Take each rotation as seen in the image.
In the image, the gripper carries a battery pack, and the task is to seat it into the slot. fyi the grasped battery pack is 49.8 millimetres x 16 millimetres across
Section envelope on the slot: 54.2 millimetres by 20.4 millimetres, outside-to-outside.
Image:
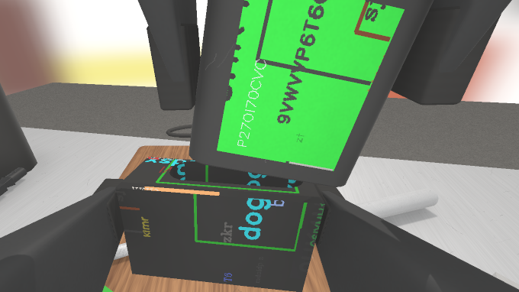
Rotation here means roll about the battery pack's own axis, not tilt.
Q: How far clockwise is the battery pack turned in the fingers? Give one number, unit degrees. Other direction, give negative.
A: -6
